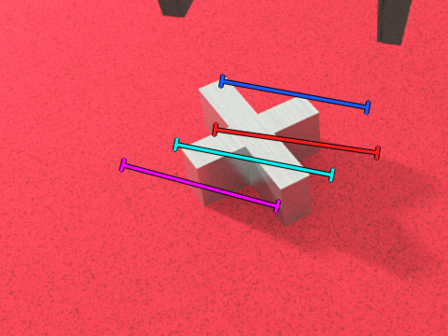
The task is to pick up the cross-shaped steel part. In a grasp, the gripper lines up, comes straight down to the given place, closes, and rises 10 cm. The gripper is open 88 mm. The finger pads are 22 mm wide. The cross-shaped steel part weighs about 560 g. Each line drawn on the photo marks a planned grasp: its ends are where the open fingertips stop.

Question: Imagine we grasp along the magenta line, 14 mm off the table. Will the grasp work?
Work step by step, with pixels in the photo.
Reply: Open fingertips: (122, 164) and (277, 206)
Way in: a finger hits the cross-shaped steel part at (278, 186).
Answer: No.
